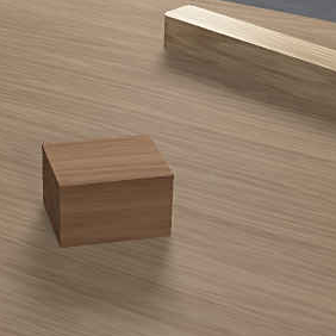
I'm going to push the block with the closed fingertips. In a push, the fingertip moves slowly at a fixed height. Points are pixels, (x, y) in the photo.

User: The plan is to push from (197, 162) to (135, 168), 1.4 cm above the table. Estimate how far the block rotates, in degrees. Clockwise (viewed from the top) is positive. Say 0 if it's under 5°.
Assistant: -12
